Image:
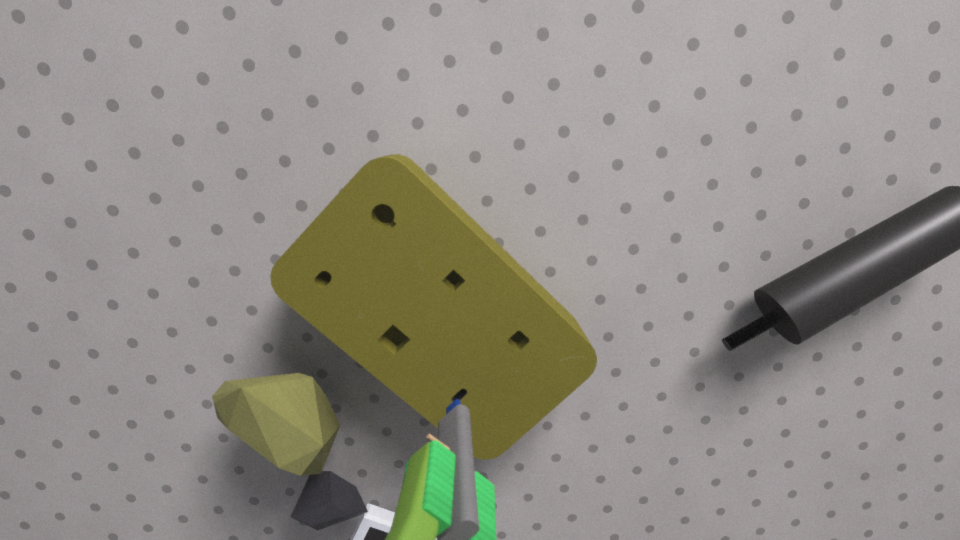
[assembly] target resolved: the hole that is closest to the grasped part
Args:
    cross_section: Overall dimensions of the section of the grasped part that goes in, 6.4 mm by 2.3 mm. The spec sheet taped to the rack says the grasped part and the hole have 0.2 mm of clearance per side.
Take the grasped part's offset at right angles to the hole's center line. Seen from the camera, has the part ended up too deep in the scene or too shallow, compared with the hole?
Too shallow
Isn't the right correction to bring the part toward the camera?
No
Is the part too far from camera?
No
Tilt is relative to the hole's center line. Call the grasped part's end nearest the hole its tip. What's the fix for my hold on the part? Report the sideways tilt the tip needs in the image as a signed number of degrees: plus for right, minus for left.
2.7°
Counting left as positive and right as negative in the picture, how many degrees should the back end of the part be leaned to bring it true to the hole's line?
2.7°
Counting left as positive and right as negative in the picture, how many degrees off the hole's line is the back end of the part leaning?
-2.7°
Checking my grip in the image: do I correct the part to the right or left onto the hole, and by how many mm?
Right, 2.2 mm
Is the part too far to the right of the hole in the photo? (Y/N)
N
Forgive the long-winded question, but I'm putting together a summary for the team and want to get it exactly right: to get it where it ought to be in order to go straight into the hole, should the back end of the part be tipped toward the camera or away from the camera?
Toward
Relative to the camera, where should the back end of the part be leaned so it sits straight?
Toward the camera
